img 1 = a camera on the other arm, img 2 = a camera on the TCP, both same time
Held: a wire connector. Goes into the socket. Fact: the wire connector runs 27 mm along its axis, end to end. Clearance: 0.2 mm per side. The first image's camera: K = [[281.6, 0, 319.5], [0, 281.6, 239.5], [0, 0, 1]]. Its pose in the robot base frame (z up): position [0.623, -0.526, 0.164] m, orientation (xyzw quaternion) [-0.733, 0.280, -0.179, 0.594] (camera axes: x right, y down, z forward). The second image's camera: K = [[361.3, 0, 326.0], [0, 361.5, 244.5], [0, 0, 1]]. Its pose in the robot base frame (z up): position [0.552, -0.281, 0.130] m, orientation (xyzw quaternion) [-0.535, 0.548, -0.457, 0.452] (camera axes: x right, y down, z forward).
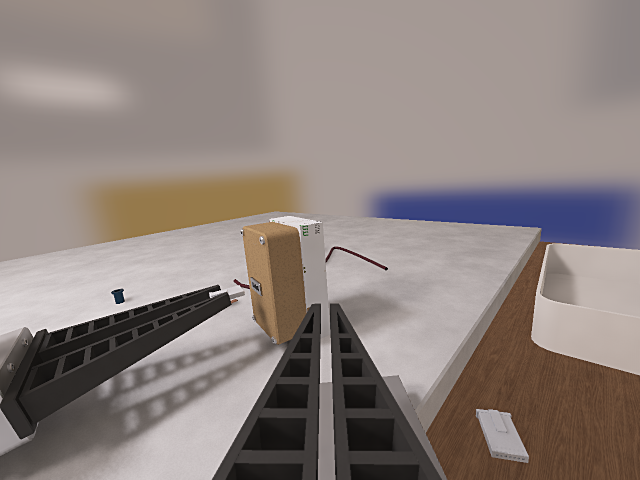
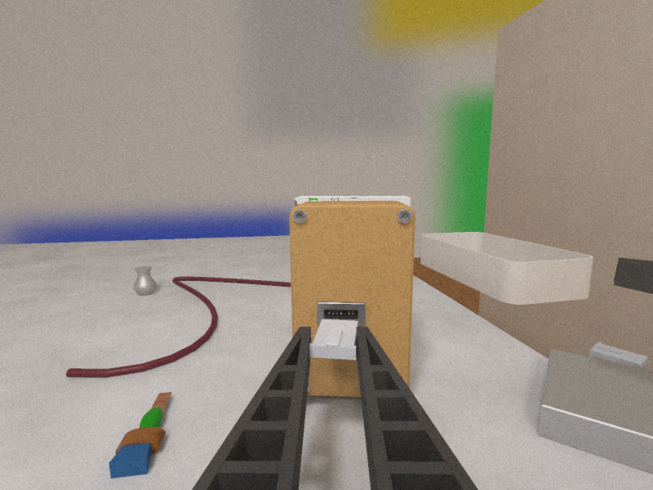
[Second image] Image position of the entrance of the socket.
[341, 314]

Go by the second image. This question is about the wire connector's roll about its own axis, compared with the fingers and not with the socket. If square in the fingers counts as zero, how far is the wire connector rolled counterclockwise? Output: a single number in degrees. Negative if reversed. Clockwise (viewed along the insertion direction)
0

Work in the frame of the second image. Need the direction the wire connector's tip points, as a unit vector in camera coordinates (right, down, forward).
[0.14, -0.20, 0.97]

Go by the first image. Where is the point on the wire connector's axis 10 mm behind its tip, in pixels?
[231, 293]

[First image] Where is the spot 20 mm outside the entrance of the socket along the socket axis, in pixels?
[234, 292]

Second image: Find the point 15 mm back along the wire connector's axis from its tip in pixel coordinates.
[335, 338]

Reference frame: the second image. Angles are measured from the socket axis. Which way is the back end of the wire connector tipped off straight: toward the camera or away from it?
The back end is tipped away from the camera.

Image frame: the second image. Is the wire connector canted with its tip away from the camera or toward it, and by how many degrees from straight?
Tip toward the camera, 2°

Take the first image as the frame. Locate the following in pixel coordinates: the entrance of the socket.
[255, 286]

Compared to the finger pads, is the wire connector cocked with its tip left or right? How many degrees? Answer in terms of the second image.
7° right

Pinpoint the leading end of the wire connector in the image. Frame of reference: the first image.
[242, 290]

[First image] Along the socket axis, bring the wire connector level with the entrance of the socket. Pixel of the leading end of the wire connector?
[255, 286]

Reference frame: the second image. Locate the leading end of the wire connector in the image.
[339, 324]

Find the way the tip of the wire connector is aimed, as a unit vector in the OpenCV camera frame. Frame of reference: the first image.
[0.87, -0.20, 0.45]

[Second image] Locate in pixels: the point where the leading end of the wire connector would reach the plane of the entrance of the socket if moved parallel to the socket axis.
[340, 314]
